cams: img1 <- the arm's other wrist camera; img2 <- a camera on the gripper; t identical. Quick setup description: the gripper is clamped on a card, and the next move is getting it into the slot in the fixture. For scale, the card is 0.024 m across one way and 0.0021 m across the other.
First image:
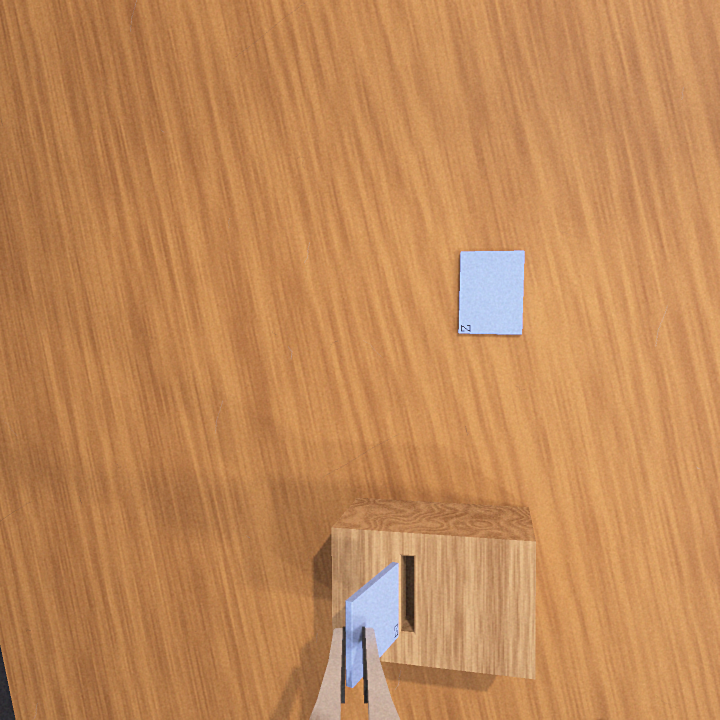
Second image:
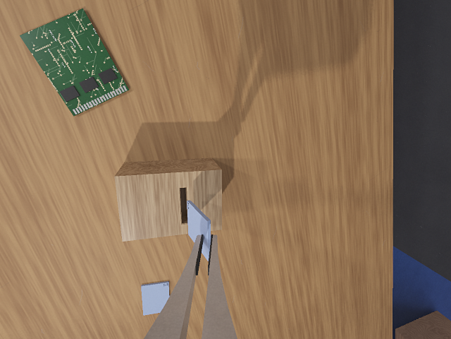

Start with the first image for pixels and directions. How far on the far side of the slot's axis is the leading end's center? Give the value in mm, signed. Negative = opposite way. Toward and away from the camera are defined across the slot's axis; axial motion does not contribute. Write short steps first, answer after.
The first image: leading end at [395, 598], slot at [407, 594]
The second image: leading end at [189, 217], slot at [184, 206]
Let g be the gap along the axis, d the offset away from the first image's camera, and s the offset to the right in the first image
s ≈ -3.0 mm
In the first image it looks 2.6 mm out along the axis: 0.42 g + 0.91 d + 0.01 s = 2.6
In the second image it looks 7.8 mm out along the axis: 0.4 g - 0.82 d - 0.41 s = 7.8
Solving: g = 11.5 mm, d = -2.4 mm
Final answer: -2.4

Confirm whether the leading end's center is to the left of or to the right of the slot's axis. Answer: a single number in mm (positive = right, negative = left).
-3.0

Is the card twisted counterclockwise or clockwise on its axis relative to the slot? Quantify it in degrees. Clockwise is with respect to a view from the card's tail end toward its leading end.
0°

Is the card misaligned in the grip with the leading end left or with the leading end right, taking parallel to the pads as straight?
right

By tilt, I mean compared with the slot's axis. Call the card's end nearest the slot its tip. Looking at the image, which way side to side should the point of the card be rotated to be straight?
Left
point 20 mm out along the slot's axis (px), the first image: [397, 622]
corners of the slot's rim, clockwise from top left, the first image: [400, 555], [413, 556], [413, 633], [400, 631]
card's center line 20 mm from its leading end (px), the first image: [368, 625]
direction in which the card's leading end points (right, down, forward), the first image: [0.46, -0.03, 0.89]
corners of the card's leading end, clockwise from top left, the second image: [186, 200], [189, 199], [191, 233], [188, 234]
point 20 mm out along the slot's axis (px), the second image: [186, 219]
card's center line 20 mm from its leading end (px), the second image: [200, 231]
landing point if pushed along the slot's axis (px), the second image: [187, 210]
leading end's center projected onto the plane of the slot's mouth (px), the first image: [401, 584]
